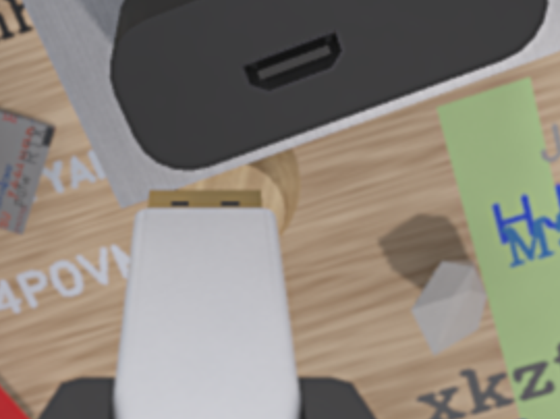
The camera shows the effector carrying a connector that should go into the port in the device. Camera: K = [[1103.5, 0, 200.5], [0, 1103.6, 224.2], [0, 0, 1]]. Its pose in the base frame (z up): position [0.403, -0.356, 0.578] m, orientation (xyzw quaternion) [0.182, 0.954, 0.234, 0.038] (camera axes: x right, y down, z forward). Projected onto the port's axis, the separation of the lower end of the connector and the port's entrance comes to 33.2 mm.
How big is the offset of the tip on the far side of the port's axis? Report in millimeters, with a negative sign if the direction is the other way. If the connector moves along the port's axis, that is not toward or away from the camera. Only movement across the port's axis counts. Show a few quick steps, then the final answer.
Tip at [205, 204], port at [294, 64]
Gap along the axis ≈ 33.2 mm
Pushed straight in, it lands at [201, 108]
Its miss has a component of 29.8 px to the far side
Scale that way ≈ 6.21 px/mm
Offset = 29.8 / 6.21 = 4.8 mm
=> 4.8

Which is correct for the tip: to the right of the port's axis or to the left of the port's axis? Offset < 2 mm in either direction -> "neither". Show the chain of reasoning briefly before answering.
Tip at [205, 204], port at [294, 64]
Gap along the axis ≈ 33.2 mm
Pushed straight in, it lands at [201, 108]
Its miss has a component of 97.9 px left
Scale that way ≈ 6.59 px/mm
Offset = 97.9 / 6.59 = 14.9 mm
=> left

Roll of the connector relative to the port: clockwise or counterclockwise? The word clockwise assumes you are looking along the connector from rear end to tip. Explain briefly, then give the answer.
Across its tip, its midline runs from [149, 204] to [260, 204]
Matched to the port, that would run from [153, 222] to [256, 186]
So it's rolled about 21° clockwise
=> clockwise

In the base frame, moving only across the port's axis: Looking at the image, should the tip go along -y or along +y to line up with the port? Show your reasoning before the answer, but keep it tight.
Move right ≈ 14.8 mm, along [-0.98, 0.22, 0.00]
Move to the far side ≈ -4.8 mm, along [0.22, 0.98, 0.00]
y: 14.8 × 0.22 + -4.8 × 0.98 = -1.4 mm
=> -y

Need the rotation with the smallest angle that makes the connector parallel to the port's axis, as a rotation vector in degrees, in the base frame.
[0, -1, 0]

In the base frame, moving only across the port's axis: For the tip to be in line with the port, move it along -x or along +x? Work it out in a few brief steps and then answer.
Move right ≈ 14.8 mm, along [-0.98, 0.22, 0.00]
Move to the far side ≈ -4.8 mm, along [0.22, 0.98, 0.00]
x: 14.8 × -0.98 + -4.8 × 0.22 = -15.6 mm
=> -x

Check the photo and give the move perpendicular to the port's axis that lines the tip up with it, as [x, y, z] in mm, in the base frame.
[-15.5, -1.4, 0.0]

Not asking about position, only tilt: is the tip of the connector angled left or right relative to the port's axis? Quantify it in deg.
right, 1 degree
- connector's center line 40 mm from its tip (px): [206, 393]
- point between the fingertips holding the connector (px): [206, 392]
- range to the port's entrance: 16.8 cm
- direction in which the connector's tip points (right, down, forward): [0.00, -0.46, 0.89]
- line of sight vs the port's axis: 20 degrees
